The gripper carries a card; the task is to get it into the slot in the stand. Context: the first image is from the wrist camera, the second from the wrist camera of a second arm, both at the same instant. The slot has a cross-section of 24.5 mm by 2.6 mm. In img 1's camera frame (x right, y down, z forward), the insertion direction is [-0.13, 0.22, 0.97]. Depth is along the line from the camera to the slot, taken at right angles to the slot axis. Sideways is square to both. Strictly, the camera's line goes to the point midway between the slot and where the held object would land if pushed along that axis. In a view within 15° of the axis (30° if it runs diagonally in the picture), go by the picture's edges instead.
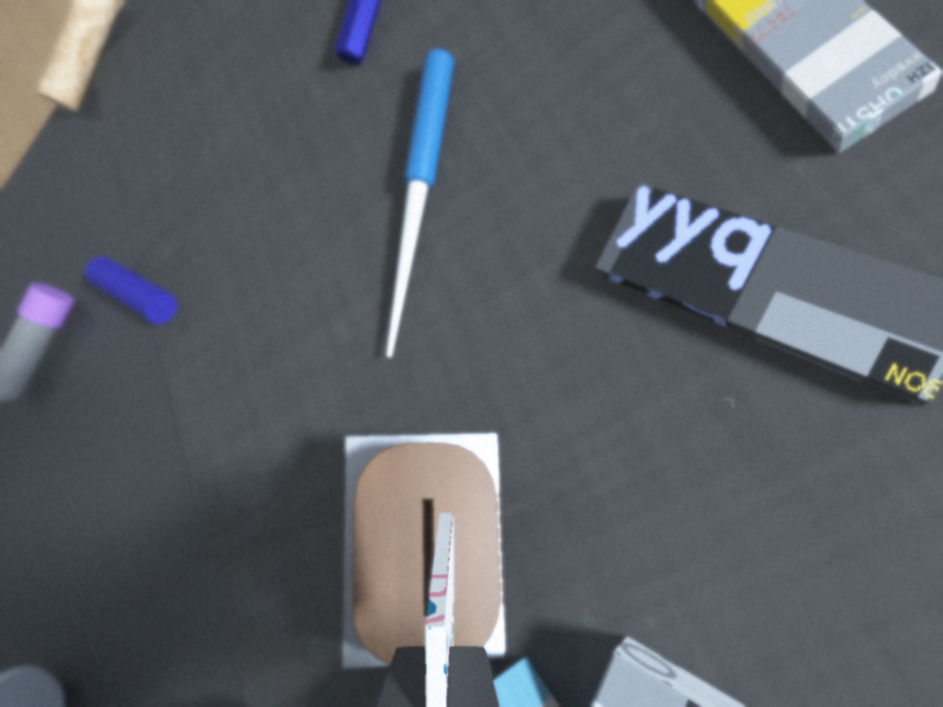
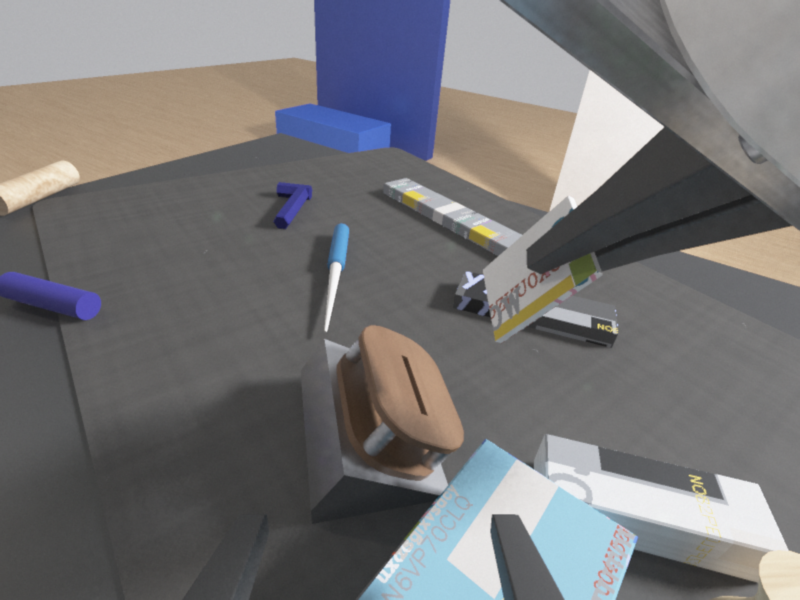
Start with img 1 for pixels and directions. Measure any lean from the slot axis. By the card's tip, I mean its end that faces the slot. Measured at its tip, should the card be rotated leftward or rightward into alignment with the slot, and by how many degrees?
Leftward, 7°
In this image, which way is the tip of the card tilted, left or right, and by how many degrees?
Right, 7 degrees
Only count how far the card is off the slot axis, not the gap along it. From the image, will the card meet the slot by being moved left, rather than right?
Yes
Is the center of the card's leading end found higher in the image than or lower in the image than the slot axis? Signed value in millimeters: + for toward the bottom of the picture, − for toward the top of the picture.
0.9
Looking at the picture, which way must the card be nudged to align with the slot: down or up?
Up
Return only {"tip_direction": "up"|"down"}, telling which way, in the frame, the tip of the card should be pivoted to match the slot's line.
{"tip_direction": "down"}
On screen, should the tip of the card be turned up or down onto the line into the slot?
down
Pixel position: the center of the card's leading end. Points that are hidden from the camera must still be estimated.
(447, 583)
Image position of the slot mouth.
(428, 556)
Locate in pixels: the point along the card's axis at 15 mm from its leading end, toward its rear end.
(442, 637)
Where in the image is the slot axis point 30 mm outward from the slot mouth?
(439, 573)
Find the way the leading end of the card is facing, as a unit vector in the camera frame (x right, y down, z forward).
[0.00, -0.14, 0.99]
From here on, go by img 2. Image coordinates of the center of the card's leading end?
(491, 305)
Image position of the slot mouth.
(413, 383)
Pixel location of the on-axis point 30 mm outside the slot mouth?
(478, 312)
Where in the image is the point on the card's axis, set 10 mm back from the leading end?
(516, 285)
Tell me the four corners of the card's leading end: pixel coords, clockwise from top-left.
(482, 270), (487, 272), (501, 343), (494, 341)
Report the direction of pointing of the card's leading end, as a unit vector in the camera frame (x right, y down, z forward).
[-0.52, 0.52, 0.68]
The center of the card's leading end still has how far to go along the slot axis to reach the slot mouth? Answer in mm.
34.1 mm
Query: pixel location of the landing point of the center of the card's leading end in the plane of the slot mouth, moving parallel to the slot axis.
(416, 386)
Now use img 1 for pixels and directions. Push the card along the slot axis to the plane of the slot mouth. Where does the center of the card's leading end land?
(432, 560)
